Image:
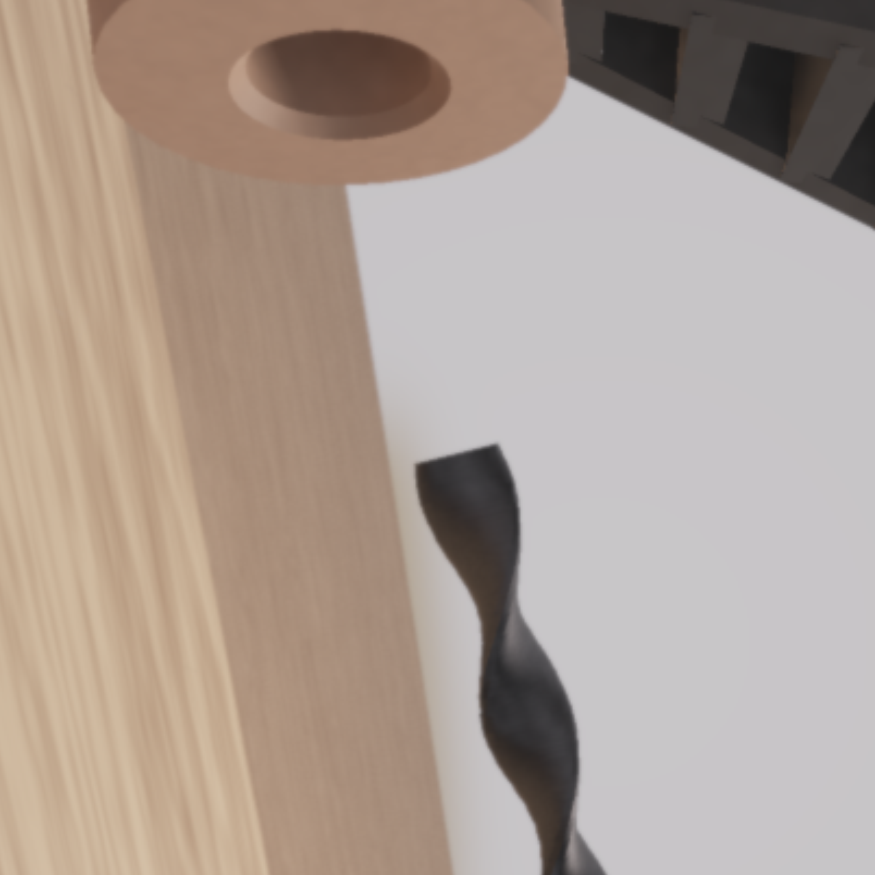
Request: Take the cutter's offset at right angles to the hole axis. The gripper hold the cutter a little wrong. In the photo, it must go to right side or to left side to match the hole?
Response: Left side
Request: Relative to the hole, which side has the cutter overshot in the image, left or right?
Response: Right
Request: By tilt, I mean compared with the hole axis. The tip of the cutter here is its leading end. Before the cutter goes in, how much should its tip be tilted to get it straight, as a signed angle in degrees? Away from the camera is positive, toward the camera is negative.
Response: +10°
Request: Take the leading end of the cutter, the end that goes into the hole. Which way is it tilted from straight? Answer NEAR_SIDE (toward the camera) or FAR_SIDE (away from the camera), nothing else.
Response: NEAR_SIDE
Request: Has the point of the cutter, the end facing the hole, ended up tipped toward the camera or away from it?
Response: Toward the camera
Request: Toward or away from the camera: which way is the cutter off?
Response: Away from the camera
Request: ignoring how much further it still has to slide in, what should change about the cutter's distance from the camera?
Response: make it closer
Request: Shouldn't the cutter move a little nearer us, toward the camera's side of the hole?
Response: Yes
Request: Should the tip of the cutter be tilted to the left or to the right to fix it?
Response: The tip should be tilted to the right.
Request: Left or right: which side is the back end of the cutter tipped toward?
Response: Right
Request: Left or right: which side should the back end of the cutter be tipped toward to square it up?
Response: Left
